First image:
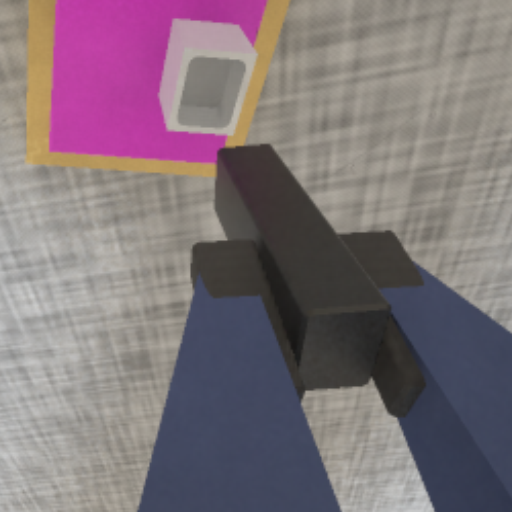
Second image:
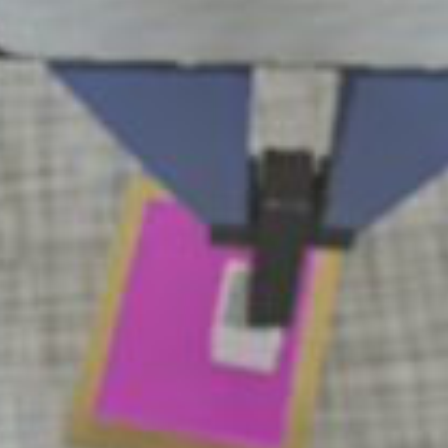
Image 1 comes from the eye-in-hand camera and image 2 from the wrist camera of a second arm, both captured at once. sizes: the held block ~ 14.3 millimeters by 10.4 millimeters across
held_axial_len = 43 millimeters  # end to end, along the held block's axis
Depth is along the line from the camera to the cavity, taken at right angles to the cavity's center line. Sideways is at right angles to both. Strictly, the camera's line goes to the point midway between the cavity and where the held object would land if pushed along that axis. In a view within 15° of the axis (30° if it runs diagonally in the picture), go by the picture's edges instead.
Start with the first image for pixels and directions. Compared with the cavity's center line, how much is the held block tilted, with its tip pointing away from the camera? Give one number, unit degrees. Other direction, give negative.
6

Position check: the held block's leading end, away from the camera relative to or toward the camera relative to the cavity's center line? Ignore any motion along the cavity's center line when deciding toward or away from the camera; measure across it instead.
Away

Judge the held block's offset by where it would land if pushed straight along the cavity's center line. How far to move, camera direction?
9.5 mm toward the camera.

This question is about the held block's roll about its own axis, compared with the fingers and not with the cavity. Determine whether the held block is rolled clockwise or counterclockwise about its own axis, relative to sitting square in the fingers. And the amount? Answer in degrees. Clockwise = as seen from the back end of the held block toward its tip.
0 degrees

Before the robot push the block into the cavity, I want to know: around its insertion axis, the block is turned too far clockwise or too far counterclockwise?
Too far counterclockwise

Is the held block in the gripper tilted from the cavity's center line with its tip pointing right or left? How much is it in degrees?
Left, 4 degrees

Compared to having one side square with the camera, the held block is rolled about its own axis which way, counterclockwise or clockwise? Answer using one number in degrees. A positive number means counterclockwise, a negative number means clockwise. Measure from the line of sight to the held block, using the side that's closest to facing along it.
-28
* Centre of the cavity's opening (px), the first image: (210, 94)
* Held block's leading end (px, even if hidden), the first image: (241, 178)
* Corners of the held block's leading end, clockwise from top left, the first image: (219, 149), (269, 144), (262, 205), (215, 209)
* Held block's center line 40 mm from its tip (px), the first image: (328, 331)
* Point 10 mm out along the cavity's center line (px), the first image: (220, 117)
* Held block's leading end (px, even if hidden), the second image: (269, 301)
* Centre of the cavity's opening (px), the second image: (252, 301)
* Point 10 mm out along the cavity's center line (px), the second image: (253, 281)
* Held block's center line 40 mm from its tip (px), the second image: (286, 187)
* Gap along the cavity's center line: 17.9 mm
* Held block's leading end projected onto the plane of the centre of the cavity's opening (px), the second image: (265, 336)
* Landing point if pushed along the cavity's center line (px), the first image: (222, 130)
